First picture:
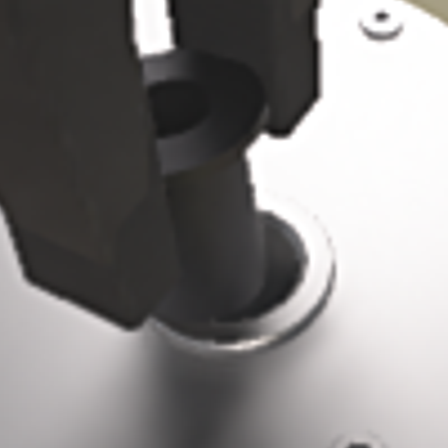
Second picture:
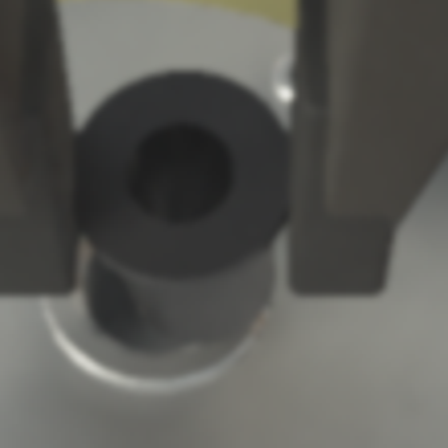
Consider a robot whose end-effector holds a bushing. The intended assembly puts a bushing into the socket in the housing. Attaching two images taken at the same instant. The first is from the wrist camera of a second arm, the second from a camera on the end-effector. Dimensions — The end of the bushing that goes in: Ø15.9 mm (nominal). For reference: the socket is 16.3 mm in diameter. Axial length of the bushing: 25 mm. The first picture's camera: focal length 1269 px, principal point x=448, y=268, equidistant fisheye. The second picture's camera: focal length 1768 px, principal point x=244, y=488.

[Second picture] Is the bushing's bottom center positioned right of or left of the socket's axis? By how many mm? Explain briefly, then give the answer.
Bottom at x=202, y=273, socket at x=156, y=279
Gap along the axis ≈ 2.9 mm
Pushed straight in, it lands at x=202, y=286
Its miss has a component of 45.8 px right
Scale that way ≈ 9.27 px/mm
Offset = 45.8 / 9.27 = 4.9 mm
Answer: right, 4.9 mm

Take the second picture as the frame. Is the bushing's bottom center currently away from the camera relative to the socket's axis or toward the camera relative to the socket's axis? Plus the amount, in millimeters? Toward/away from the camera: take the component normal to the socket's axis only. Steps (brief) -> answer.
The second picture: bottom at x=202, y=273, socket at x=156, y=279
The first picture: bottom at x=201, y=273, socket at x=232, y=262
Let g be the gap along the axis, d the offset away from the second picture's camera, and s the offset to the right in the second picture
s ≈ 4.9 mm
In the second picture it looks 0.3 mm out along the axis: 0.47 g + 0.88 d - 0.02 s = 0.3
In the first picture it looks -0.8 mm out along the axis: 0.63 g - 0.45 d - 0.63 s = -0.8
Solving: g = 2.9 mm, d = -1.1 mm
Answer: toward, 1.1 mm

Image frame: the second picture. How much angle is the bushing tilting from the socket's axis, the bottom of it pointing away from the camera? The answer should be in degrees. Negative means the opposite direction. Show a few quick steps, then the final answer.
Bottom at x=202, y=273
20 mm back along its center line: x=185, y=194
If it were straight, that would be at x=199, y=173
The difference has a component of 19.0 px toward the camera
At about 9.08 px/mm, that's 19.0 / 9.08 = 2.1 mm
Its top leans asin(2.1 / 20) = 6° that way, so its bottom points away from the camera
Answer: +6

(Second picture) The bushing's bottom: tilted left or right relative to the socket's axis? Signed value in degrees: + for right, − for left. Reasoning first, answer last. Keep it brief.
Bottom at x=202, y=273
20 mm back along its center line: x=185, y=194
If it were straight, that would be at x=199, y=173
The difference has a component of 15.9 px left
At about 10.46 px/mm, that's 15.9 / 10.46 = 1.5 mm
Its top leans asin(1.5 / 20) = 4° that way, so its bottom points right
Answer: +4
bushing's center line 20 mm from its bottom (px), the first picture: x=172, y=142
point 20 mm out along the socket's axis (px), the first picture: x=216, y=148
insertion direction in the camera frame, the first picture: [-0.04, 0.62, 0.78]
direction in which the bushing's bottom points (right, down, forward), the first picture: [0.02, 0.70, 0.71]
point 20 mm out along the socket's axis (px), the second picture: x=149, y=182
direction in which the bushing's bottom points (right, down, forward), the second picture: [0.06, 0.26, 0.96]
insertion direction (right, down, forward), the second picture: [-0.01, 0.36, 0.93]
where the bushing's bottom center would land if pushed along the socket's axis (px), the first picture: x=204, y=288

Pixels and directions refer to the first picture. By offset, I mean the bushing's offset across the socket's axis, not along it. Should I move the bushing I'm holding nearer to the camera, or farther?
I should move it farther.

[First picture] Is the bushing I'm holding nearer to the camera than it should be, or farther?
It's nearer than it should be.

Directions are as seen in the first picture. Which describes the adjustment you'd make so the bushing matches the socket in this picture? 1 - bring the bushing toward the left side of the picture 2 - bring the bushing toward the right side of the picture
2
